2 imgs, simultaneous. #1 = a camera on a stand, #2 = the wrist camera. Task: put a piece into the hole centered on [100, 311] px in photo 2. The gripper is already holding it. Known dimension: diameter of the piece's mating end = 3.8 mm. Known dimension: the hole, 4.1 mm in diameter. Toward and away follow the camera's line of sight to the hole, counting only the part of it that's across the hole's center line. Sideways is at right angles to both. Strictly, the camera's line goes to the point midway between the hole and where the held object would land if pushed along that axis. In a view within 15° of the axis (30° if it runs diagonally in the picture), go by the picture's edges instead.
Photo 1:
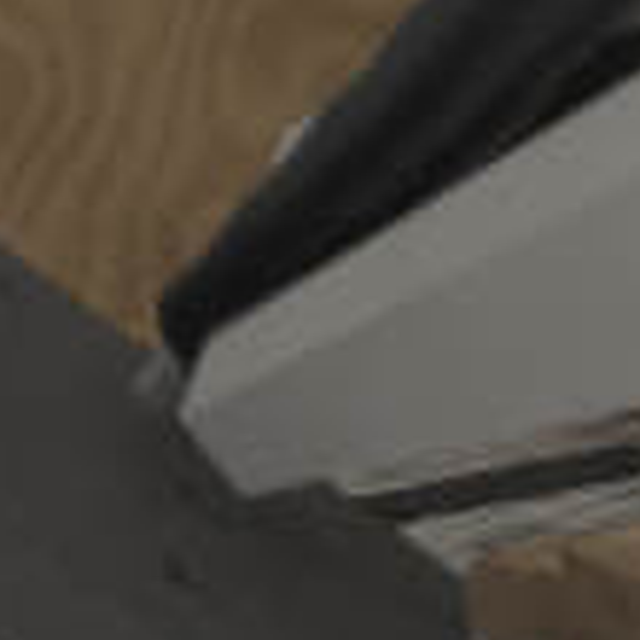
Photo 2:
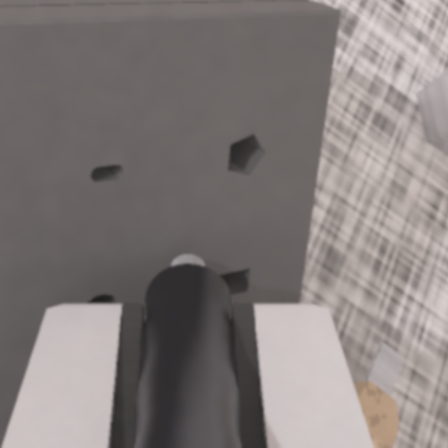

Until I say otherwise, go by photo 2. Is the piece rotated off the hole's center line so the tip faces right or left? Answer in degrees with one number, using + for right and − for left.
+22
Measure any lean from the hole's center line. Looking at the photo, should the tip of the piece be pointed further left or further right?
It should be pointed further left.
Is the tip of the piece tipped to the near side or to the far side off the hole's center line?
far side
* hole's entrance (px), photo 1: (203, 506)
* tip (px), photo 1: (163, 402)
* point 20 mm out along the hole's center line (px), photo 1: (432, 215)
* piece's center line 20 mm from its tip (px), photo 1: (362, 182)
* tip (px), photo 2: (187, 269)
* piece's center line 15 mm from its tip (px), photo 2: (187, 355)
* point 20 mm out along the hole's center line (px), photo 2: (187, 439)
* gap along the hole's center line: 1.4 mm
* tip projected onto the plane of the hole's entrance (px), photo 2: (181, 262)
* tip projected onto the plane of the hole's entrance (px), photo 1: (147, 422)
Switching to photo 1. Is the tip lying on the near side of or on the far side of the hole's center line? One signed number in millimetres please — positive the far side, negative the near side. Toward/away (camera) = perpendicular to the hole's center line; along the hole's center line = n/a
+8.7
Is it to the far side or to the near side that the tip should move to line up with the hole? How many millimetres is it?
8.7 mm to the near side
